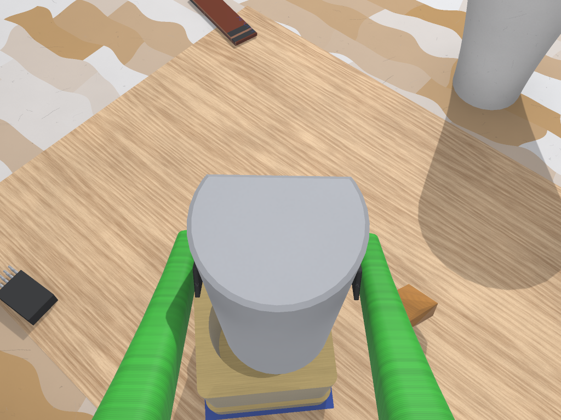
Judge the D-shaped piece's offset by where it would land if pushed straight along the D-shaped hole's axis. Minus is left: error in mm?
5.8 mm

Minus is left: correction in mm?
-5.8 mm

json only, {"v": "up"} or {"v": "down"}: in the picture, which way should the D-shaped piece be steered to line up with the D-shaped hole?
{"v": "up"}

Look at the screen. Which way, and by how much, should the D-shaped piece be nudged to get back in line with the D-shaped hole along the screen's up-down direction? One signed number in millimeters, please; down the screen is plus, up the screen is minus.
-3.3 mm

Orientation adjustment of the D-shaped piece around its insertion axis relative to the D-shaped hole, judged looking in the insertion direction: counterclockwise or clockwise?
counterclockwise

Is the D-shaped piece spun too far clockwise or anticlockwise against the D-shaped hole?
clockwise
